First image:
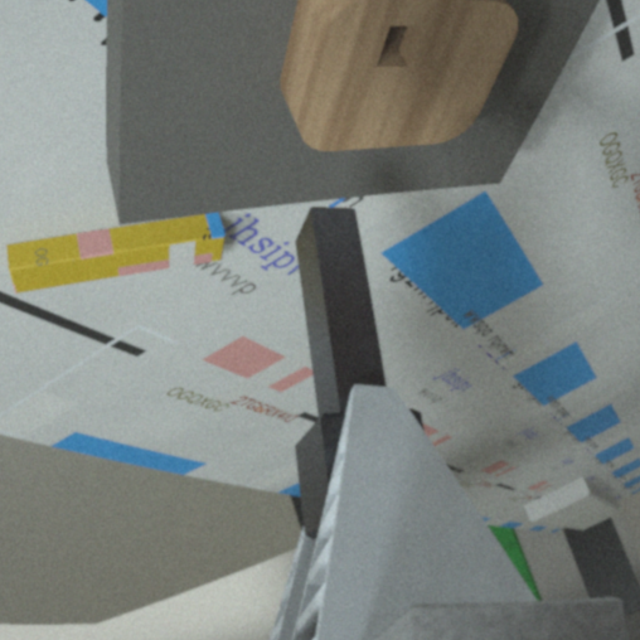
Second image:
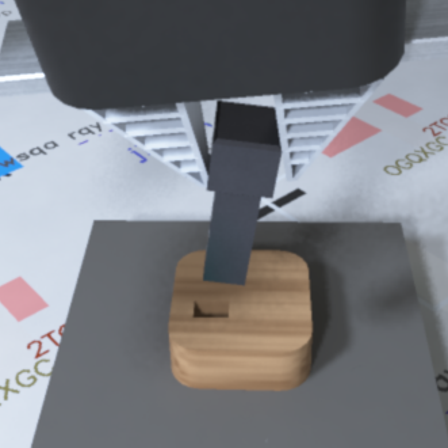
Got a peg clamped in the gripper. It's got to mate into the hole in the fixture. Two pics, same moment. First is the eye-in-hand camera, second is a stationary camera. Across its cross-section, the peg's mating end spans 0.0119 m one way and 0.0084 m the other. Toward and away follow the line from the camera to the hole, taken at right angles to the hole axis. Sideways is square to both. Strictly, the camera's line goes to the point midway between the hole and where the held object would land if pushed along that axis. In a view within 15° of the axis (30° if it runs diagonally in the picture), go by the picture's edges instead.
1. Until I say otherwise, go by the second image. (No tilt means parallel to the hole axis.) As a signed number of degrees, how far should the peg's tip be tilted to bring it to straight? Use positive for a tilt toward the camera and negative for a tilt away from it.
+9°
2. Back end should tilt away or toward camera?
away
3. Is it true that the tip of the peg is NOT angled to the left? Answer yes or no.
no
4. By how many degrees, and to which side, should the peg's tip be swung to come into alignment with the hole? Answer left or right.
7 degrees, right
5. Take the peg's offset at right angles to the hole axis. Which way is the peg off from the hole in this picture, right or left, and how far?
Right, 4.4 mm
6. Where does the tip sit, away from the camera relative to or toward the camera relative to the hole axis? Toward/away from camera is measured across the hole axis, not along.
toward
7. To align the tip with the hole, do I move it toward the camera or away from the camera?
away
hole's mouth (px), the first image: (399, 46)
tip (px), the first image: (323, 222)
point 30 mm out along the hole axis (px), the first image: (455, 135)
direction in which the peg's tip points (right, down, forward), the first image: [-0.10, -0.90, 0.42]
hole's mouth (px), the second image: (211, 308)
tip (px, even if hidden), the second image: (224, 273)
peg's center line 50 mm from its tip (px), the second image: (245, 141)
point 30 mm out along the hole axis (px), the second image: (208, 239)
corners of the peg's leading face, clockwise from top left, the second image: (206, 261), (243, 266), (242, 285), (205, 280)
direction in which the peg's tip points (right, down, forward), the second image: [-0.09, 0.77, 0.64]
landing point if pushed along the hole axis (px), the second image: (227, 381)
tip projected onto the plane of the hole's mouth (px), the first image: (260, 74)
